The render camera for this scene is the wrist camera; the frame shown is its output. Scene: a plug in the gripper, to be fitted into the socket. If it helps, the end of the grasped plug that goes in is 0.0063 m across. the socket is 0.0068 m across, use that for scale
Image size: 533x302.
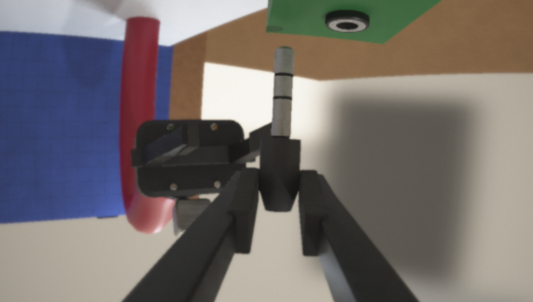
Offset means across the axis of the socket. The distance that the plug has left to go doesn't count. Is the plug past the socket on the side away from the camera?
Yes
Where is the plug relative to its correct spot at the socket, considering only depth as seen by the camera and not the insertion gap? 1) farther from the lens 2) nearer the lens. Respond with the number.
1
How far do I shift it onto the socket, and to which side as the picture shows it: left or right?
19.3 mm to the right
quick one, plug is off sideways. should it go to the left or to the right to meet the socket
to the right
